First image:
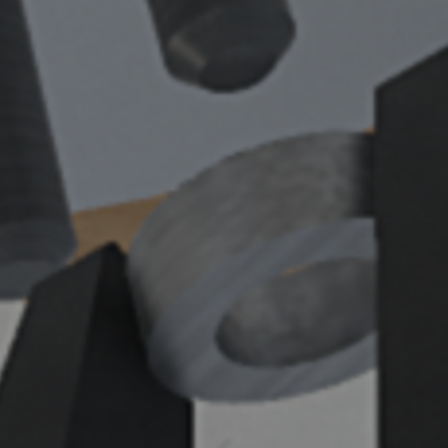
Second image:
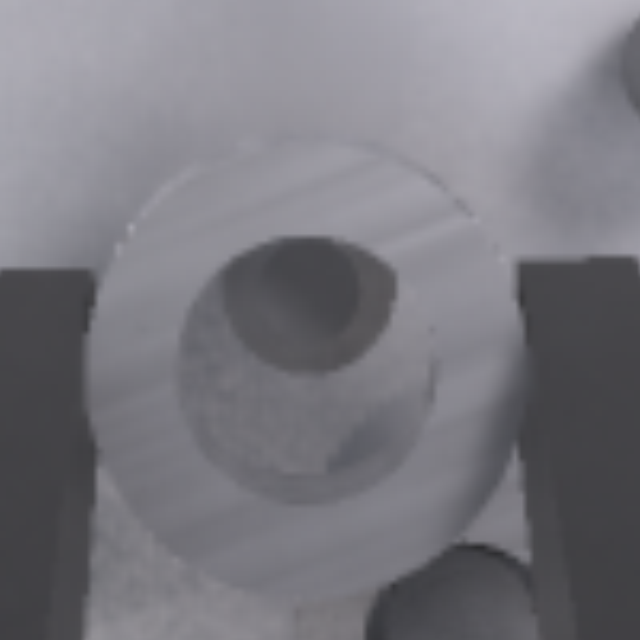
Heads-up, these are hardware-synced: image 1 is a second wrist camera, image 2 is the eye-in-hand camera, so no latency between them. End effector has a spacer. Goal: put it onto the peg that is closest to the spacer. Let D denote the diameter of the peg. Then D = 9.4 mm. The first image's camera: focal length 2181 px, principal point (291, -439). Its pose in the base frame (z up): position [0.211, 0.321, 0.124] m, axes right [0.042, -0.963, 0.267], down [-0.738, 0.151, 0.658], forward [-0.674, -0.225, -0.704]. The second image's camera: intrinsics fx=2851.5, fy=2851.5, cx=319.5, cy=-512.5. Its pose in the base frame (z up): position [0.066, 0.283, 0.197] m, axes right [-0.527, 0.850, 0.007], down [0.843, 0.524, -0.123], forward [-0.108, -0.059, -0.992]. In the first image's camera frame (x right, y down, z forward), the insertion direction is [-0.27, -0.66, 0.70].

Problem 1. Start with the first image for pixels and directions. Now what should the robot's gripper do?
It's lined up and straight, so guide it straight on.
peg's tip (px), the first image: (237, 69)
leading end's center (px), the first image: (283, 225)
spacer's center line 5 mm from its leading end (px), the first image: (304, 295)
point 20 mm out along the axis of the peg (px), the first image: (319, 337)
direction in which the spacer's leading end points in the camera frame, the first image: [-0.27, -0.65, 0.71]
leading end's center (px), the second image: (306, 345)
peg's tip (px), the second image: (309, 290)
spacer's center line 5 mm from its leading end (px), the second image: (306, 364)
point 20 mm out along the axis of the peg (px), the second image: (310, 358)
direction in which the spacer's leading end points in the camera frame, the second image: [0.00, 0.12, 0.99]
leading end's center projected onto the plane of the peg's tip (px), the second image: (305, 304)
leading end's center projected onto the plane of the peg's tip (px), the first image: (234, 64)
